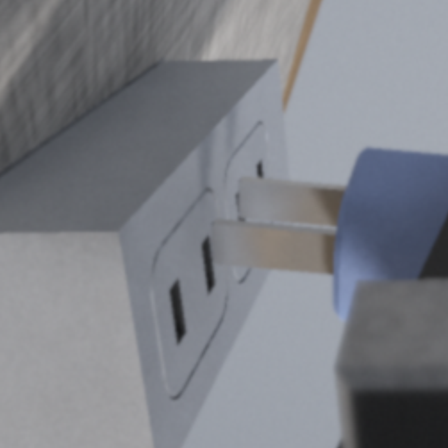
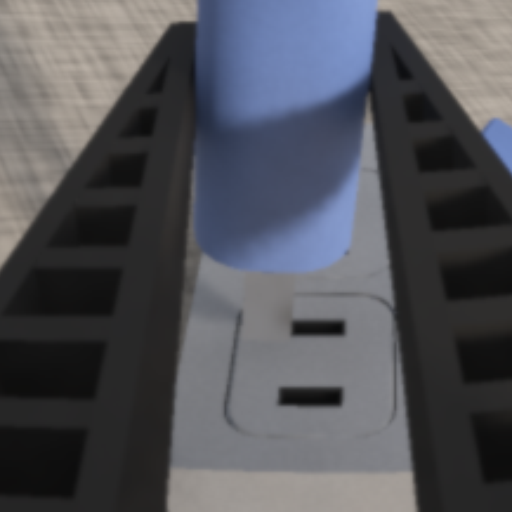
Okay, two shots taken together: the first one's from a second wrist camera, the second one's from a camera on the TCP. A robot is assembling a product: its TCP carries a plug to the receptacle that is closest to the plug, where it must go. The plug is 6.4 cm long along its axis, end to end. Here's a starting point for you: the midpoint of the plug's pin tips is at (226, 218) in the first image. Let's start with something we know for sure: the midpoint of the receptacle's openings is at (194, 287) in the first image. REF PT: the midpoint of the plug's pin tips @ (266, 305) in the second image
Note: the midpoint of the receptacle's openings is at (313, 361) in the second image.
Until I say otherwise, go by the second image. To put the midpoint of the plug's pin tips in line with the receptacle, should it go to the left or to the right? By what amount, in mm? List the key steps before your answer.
Tip at (266, 305), receptacle at (313, 361)
Gap along the axis ≈ 2.9 mm
Pushed straight in, it lands at (267, 320)
Its miss has a component of 42.1 px to the left
Scale that way ≈ 7.48 px/mm
Offset = 42.1 / 7.48 = 5.6 mm
=> 5.6 mm right

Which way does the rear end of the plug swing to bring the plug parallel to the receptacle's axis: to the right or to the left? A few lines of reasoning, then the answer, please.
Tip at (266, 305)
30 mm back along its center line: (277, 127)
If it were straight, that would be at (249, 125)
The difference has a component of 27.7 px to the right
At about 8.33 px/mm, that's 27.7 / 8.33 = 3.3 mm
Its rear end leans asin(3.3 / 30) = 6° that way, so its tip points to the left
=> left

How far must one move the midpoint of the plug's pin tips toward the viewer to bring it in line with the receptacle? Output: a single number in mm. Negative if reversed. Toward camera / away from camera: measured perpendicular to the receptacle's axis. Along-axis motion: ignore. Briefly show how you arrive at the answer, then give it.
The second image: tip at (266, 305), receptacle at (313, 361)
The first image: tip at (226, 218), receptacle at (194, 287)
Let g be the gap along the axis, d the offset away from the second image's camera, and s the offset to the right in the second image
s ≈ -5.6 mm
In the second image it looks 8.1 mm out along the axis: 0.69 g + 0.73 d + 0.02 s = 8.1
In the first image it looks 3.9 mm out along the axis: 0.94 g + 0.27 d + 0.19 s = 3.9
Solving: g = 2.8 mm, d = 8.6 mm
=> 8.6
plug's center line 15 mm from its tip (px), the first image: (331, 227)
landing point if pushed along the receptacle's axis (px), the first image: (206, 218)

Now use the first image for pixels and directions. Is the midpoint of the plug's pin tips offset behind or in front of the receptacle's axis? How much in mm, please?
4.0 mm behind
